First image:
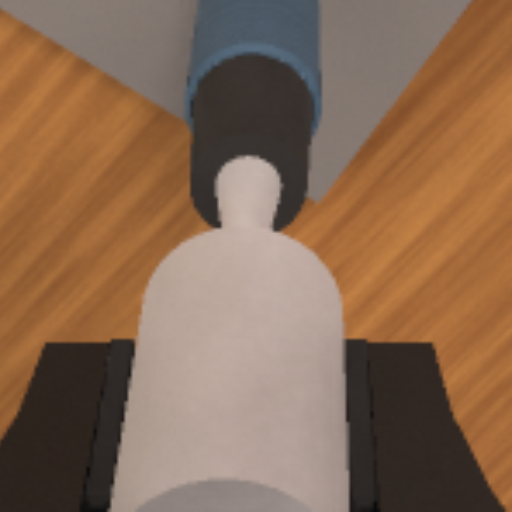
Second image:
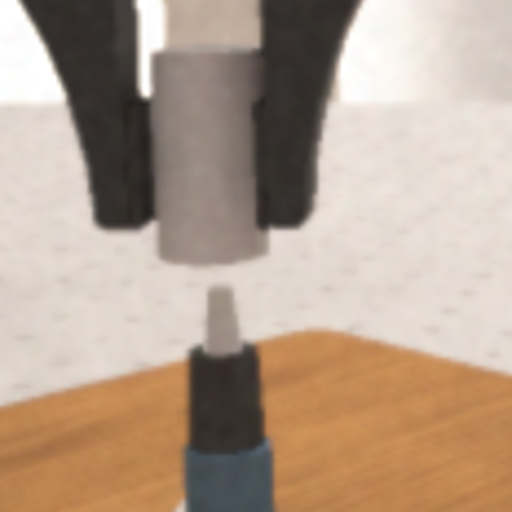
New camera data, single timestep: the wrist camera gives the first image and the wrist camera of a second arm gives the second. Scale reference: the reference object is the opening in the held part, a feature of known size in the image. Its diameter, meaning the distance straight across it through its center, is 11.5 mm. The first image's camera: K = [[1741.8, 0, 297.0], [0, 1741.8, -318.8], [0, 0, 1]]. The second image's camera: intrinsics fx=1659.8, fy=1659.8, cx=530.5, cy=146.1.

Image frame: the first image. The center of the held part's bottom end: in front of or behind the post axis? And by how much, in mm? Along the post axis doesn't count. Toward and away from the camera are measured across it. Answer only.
2.7 mm behind
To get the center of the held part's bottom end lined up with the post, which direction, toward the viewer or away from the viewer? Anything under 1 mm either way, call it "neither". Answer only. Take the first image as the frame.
toward
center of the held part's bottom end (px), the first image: [242, 314]
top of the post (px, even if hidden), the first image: [245, 245]
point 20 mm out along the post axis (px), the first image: [235, 409]
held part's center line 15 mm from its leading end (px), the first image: [234, 443]
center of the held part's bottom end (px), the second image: [214, 255]
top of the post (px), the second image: [220, 286]
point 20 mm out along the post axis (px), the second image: [214, 145]
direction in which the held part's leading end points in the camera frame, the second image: [0.02, 0.99, 0.14]
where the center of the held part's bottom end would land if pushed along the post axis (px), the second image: [216, 291]
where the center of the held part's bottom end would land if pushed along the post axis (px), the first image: [244, 276]
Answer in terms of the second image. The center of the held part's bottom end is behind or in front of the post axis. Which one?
in front
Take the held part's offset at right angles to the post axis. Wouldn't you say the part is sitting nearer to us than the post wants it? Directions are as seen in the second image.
Yes
